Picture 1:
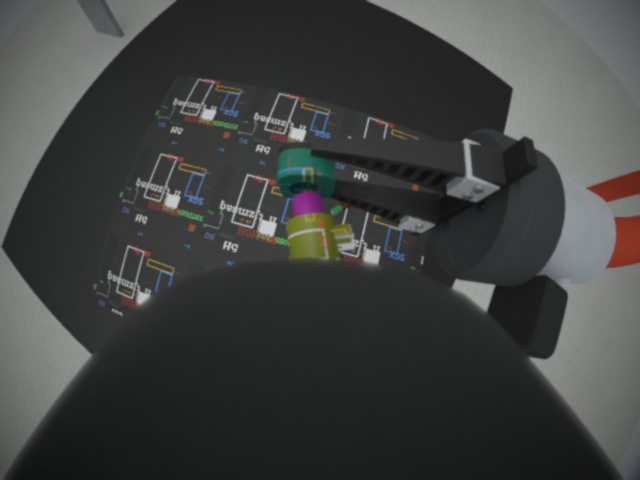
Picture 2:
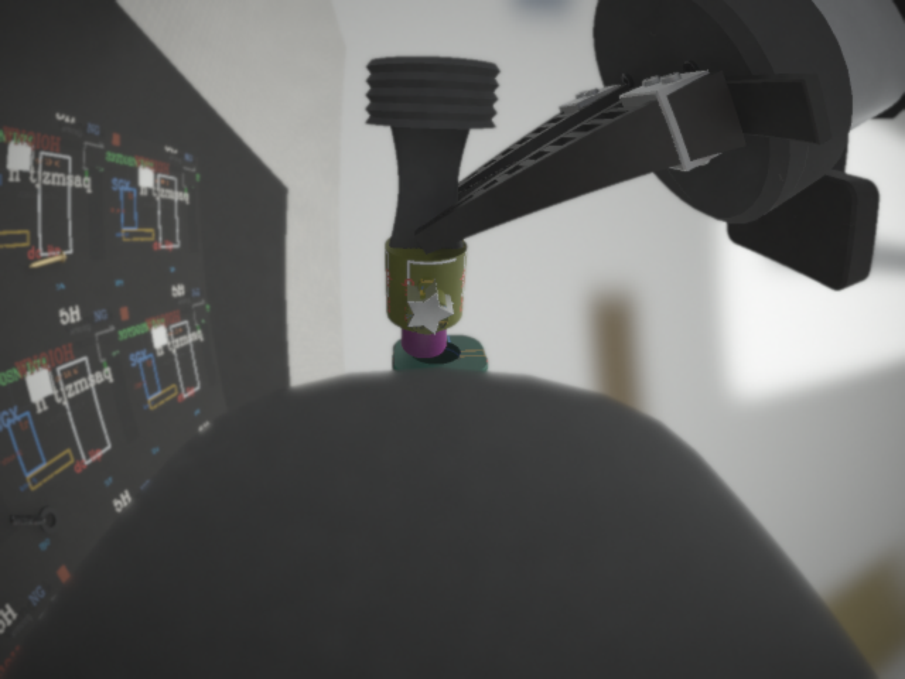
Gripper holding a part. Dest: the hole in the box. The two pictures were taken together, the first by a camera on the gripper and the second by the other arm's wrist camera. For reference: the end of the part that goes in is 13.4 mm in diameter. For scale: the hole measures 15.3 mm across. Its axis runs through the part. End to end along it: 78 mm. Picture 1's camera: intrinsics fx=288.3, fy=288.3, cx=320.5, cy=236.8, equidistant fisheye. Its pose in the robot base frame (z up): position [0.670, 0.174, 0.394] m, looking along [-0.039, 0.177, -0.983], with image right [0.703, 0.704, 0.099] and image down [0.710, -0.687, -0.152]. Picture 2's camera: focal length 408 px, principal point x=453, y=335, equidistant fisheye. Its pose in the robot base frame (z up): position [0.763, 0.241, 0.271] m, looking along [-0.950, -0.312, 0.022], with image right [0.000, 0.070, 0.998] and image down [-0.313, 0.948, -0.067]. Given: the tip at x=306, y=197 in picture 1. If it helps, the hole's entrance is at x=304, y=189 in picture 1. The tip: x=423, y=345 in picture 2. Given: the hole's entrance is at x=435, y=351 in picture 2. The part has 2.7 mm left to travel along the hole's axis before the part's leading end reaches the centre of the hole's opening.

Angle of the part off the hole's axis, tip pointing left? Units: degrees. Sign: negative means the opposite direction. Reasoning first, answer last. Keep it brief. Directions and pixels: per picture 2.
Tip at x=423, y=345
50 mm back along its center line: x=428, y=176
If it were straight, that would be at x=426, y=172
The difference has a component of 2.6 px right
At about 4.01 px/mm, that's 2.6 / 4.01 = 0.6 mm
Its tail end leans asin(0.6 / 50) = 1° that way, so its tip points left
=> 1

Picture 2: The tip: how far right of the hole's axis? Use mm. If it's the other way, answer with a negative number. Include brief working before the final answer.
Tip at x=423, y=345, hole at x=435, y=351
Gap along the axis ≈ 2.7 mm
Pushed straight in, it lands at x=423, y=353
Its miss has a component of 11.9 px left
Scale that way ≈ 3.31 px/mm
Offset = 11.9 / 3.31 = 3.6 mm
=> -3.6

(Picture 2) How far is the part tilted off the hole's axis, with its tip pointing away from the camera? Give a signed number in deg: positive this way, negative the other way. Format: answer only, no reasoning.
8
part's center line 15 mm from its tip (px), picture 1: x=310, y=228
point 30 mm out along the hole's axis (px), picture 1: x=304, y=253
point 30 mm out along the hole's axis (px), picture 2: x=437, y=255
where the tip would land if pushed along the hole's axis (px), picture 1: x=306, y=192

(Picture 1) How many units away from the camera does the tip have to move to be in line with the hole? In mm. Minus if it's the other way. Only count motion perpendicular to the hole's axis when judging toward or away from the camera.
-3.6

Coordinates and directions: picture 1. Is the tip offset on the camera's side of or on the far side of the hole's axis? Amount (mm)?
3.6 mm to the far side
